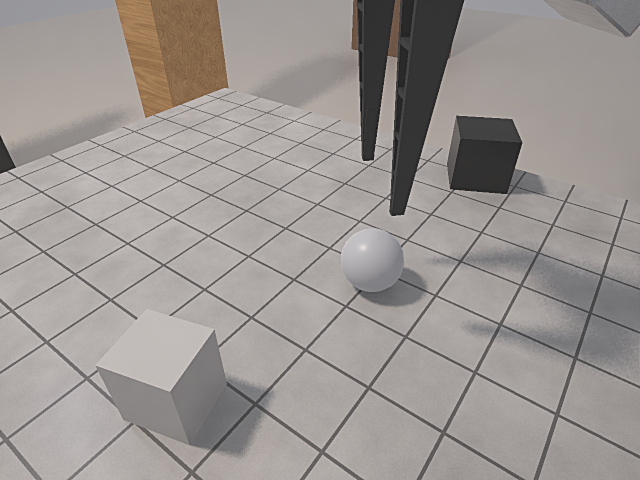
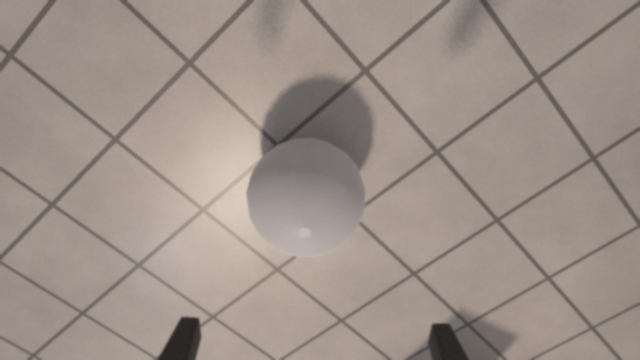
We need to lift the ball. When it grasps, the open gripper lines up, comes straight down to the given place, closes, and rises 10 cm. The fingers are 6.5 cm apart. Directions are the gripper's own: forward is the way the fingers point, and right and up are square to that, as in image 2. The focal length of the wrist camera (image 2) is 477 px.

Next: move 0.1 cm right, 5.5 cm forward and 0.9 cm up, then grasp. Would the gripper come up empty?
Yes.

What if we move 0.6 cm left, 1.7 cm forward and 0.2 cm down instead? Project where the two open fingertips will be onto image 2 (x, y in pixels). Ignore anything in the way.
[194, 289] and [399, 294]

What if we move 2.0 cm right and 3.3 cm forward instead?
[280, 254] and [468, 259]

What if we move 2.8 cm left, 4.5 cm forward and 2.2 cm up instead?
[140, 178] and [332, 184]

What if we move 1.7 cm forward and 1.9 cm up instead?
[207, 237] and [427, 244]
